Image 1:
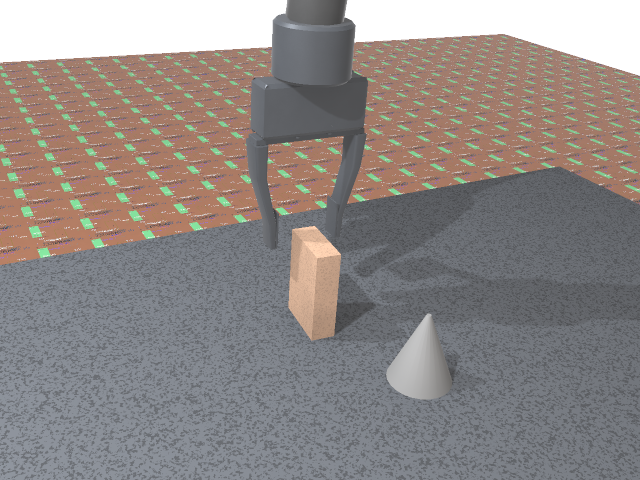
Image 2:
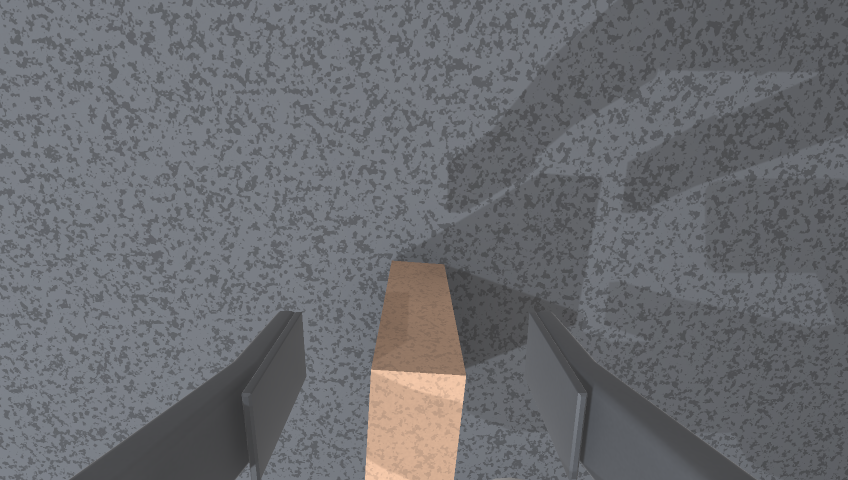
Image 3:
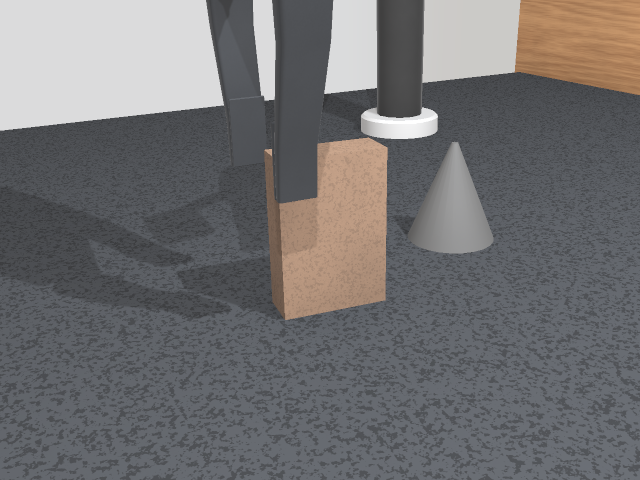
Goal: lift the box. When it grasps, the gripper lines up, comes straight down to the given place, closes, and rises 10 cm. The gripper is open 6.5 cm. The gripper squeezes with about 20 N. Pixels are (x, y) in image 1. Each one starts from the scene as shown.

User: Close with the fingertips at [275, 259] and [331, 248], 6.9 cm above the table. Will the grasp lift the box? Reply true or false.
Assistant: true

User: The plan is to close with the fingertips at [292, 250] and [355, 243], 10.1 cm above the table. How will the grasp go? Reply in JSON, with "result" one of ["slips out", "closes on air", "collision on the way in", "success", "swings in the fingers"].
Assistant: {"result": "closes on air"}

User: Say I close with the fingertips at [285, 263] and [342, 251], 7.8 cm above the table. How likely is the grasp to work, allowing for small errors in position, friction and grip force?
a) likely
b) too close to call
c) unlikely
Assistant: a

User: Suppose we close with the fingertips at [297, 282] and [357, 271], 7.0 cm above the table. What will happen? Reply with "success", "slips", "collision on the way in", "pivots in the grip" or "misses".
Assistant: success

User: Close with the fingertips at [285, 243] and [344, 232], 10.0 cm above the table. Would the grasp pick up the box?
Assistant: No.

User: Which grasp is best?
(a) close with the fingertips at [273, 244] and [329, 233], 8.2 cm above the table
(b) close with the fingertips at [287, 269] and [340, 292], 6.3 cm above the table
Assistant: (a)

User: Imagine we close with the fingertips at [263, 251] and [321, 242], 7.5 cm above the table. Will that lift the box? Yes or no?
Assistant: Yes

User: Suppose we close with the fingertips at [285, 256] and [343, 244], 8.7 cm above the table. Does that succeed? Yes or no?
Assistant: Yes
